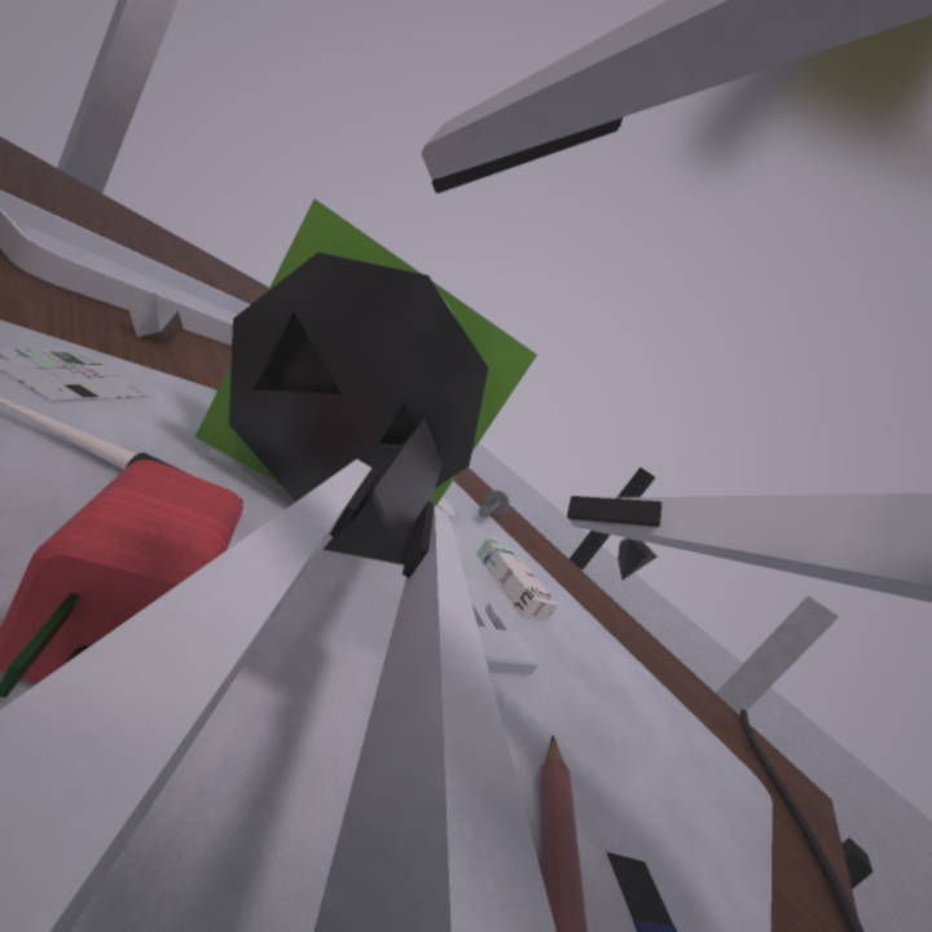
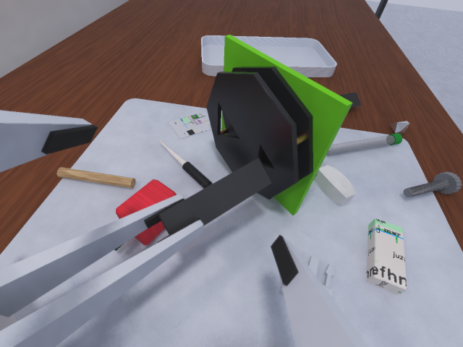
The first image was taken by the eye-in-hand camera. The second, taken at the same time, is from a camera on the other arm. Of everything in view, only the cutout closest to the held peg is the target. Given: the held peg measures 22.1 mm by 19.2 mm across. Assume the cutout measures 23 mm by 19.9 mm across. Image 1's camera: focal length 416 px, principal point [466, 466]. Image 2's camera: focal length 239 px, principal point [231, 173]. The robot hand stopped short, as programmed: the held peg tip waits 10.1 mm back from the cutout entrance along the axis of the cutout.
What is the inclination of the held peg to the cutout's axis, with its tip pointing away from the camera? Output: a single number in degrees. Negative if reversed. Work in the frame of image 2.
-6
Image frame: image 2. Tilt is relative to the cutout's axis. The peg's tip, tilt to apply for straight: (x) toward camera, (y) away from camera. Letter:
y
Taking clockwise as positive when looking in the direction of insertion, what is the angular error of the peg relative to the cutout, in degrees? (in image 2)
8°
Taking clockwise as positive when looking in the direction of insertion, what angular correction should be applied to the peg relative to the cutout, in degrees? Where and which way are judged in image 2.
-8°
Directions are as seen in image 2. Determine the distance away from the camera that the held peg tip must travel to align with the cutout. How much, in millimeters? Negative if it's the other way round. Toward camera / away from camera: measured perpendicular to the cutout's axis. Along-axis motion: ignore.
5.8
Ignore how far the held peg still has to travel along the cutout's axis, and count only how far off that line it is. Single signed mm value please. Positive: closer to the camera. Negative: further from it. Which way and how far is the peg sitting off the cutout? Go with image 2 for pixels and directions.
5.8
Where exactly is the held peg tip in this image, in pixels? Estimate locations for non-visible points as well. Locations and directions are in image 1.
[420, 445]
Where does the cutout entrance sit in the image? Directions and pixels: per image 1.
[403, 432]
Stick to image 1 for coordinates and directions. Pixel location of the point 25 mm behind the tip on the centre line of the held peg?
[410, 463]
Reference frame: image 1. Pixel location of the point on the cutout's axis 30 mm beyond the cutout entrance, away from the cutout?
[394, 446]
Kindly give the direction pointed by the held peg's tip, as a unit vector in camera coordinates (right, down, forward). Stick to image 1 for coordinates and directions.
[0.05, -0.32, 0.95]
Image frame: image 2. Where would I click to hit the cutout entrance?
[263, 159]
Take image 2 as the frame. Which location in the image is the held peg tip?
[262, 170]
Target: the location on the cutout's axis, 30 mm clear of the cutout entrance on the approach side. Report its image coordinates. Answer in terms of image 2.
[235, 175]
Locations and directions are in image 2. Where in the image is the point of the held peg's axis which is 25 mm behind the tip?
[236, 186]
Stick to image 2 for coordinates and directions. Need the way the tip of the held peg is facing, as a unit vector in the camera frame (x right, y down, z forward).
[0.82, -0.47, 0.34]
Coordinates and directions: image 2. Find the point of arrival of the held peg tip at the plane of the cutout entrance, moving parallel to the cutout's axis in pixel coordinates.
[271, 165]
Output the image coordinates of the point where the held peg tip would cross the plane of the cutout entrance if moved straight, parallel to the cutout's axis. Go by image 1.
[421, 440]
